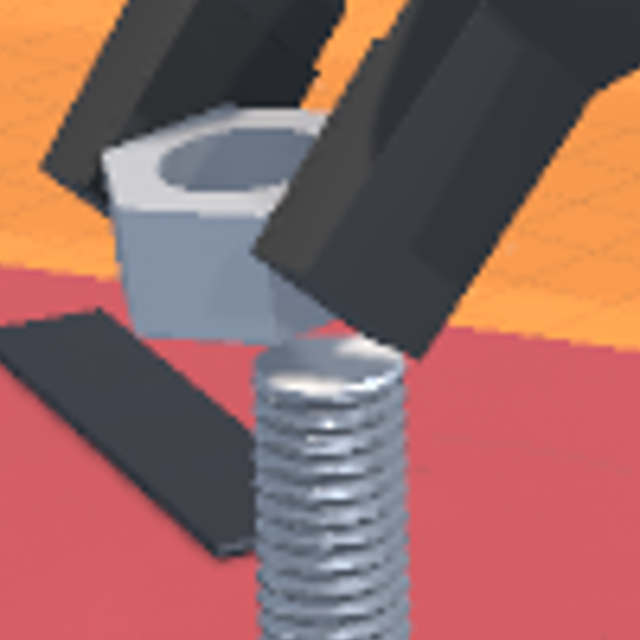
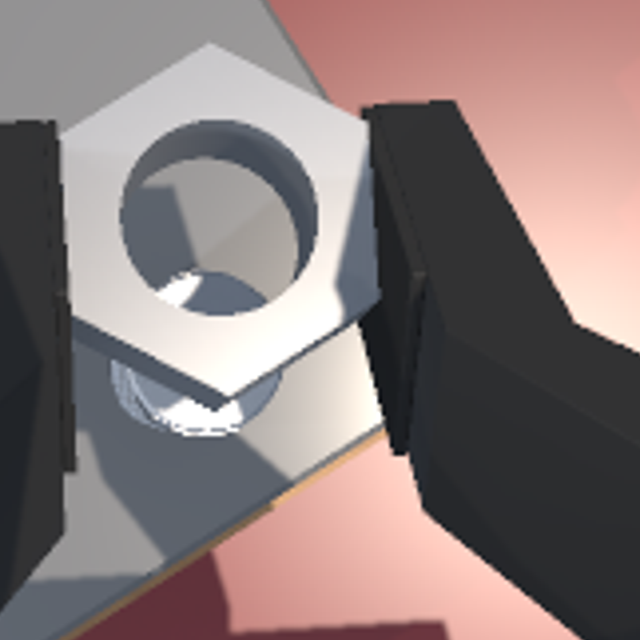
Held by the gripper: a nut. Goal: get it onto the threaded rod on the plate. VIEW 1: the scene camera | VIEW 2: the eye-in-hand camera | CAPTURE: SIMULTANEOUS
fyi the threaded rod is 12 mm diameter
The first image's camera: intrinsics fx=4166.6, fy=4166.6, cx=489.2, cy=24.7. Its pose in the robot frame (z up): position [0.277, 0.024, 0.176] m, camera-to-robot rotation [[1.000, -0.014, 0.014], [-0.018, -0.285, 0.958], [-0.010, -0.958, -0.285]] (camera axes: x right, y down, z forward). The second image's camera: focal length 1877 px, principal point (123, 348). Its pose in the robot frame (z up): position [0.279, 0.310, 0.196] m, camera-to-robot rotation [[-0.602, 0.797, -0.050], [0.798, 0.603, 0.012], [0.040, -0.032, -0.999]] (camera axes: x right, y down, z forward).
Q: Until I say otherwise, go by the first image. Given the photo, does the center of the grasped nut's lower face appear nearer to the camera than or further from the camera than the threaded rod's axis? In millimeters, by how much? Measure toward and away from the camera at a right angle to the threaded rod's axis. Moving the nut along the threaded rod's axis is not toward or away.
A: nearer, 4.3 mm

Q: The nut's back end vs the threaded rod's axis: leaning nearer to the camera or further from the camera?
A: nearer

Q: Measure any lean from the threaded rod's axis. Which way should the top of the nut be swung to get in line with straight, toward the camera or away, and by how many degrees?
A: Away from the camera, 4°

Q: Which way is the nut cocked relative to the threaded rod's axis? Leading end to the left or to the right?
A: right

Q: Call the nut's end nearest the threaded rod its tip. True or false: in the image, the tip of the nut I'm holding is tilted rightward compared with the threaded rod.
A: True
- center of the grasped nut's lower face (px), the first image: (256, 287)
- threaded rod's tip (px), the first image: (328, 360)
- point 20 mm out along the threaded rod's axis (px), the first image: (322, 106)
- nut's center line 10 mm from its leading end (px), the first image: (241, 162)
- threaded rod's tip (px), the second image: (205, 352)
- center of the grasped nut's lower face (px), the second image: (206, 248)
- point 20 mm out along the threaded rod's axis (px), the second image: (233, 342)
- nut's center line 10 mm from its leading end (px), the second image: (219, 217)
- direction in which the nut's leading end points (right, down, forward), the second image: [-0.04, 0.14, 0.99]
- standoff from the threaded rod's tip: 7.5 mm
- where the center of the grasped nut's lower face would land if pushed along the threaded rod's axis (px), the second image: (197, 257)
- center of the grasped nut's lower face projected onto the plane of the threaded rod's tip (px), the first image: (259, 383)
